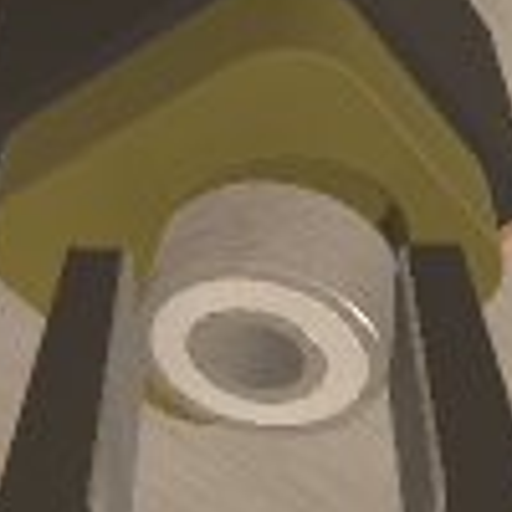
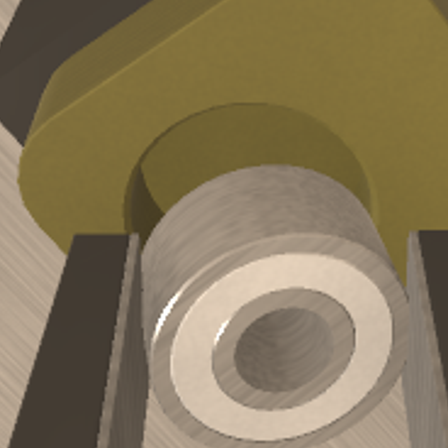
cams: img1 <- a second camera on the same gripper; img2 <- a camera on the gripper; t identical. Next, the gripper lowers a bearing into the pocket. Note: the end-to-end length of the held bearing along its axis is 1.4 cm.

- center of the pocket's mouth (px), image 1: (286, 253)
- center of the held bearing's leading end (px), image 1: (278, 275)
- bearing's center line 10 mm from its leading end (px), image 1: (262, 335)
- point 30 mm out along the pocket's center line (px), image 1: (291, 441)
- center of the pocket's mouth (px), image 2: (251, 215)
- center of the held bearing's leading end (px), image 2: (259, 272)
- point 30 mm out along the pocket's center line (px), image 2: (248, 391)
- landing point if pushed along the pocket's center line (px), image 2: (260, 237)
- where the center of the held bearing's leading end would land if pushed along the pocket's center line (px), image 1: (278, 235)

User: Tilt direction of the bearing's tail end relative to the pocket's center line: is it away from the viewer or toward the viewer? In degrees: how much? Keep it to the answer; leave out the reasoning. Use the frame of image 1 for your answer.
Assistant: 0°

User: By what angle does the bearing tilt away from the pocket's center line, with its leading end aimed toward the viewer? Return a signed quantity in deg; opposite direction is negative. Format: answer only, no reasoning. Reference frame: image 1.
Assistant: 0

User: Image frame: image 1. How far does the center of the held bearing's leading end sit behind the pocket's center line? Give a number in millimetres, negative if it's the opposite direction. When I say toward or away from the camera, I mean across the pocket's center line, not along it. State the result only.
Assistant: -3.1

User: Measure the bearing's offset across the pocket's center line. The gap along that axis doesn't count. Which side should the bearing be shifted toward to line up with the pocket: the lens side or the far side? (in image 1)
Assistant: the far side

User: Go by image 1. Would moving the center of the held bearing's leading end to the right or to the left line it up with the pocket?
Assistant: right

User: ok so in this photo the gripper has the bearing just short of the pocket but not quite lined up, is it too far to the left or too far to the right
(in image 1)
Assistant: too far to the left

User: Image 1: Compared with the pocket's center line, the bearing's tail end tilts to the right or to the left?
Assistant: left
